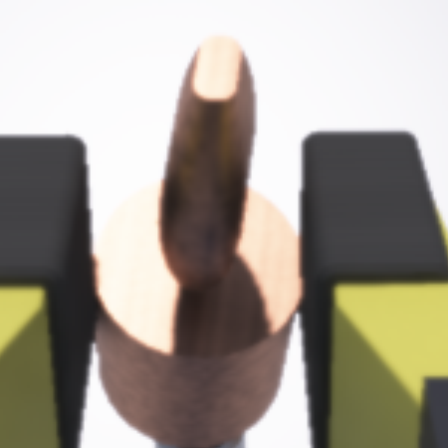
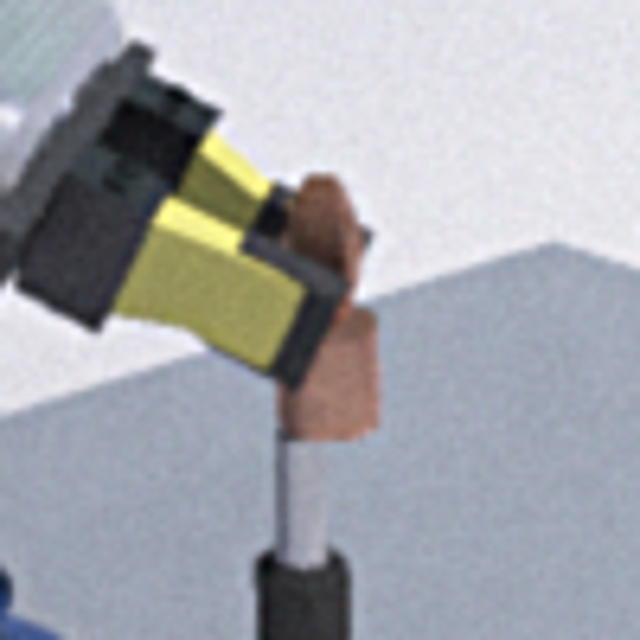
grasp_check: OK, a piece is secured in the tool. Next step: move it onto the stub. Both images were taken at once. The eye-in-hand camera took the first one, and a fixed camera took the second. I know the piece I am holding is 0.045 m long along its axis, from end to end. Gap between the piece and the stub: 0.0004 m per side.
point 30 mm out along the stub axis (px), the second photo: (297,263)
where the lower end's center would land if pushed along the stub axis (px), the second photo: (328,429)
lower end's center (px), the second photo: (328,420)
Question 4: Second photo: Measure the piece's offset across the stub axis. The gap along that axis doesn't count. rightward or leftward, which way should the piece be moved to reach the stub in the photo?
leftward
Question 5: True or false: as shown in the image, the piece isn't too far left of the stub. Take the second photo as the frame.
True
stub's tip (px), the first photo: (198,415)
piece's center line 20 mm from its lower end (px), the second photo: (325,312)
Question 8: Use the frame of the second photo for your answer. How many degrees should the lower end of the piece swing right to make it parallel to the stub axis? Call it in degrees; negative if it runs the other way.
-1
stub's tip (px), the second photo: (299,428)
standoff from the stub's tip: 1.7 mm
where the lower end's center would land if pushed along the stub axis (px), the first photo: (191,367)
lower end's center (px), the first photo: (190,359)
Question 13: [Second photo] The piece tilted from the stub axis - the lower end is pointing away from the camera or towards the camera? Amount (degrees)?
4° away
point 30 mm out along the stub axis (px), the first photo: (188,252)
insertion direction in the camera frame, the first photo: [0.03, 0.63, 0.78]
